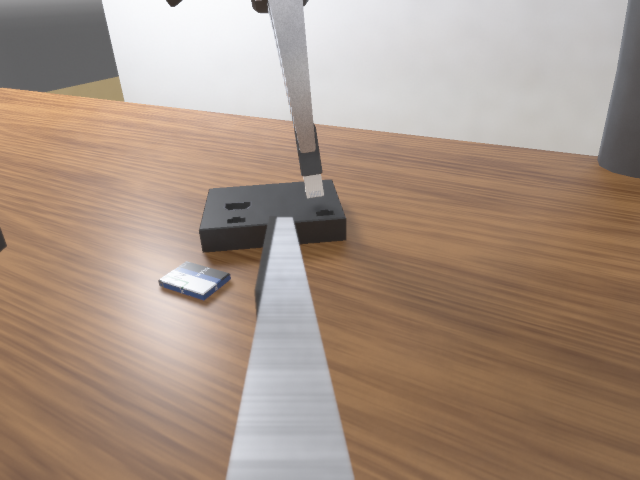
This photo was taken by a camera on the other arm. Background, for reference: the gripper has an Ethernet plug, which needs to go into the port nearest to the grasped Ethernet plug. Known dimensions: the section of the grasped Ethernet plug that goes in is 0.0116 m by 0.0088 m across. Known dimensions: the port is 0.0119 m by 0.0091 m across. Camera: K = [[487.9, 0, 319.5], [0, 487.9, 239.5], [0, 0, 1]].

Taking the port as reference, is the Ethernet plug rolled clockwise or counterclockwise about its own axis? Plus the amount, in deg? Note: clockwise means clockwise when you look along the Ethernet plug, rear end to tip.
Hard to tell from this view: somewhere between 12° clockwise and 16° counterclockwise. I'd look again from closer, or from another side.
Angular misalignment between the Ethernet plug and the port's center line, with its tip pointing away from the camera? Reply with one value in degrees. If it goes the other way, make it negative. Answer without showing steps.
-17
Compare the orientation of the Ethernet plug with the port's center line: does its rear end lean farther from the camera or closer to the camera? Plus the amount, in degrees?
17° farther
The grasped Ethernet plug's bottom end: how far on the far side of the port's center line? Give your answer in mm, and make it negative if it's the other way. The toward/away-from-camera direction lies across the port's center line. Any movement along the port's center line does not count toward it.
14
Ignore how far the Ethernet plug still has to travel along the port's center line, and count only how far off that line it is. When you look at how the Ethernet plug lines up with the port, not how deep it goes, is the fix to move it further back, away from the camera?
No
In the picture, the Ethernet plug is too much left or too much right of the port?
Too much left
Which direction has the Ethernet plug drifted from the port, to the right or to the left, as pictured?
It has drifted to the left.
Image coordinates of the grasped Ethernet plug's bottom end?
[315, 196]
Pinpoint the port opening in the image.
[325, 213]
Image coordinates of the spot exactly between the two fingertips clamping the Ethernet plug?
[307, 152]
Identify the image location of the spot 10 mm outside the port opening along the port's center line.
[324, 199]
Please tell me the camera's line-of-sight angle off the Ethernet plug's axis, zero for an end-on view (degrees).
84
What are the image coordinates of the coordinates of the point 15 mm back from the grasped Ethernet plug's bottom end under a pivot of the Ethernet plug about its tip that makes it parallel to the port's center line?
[314, 175]
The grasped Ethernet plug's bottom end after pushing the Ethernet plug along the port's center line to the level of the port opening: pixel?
[315, 204]
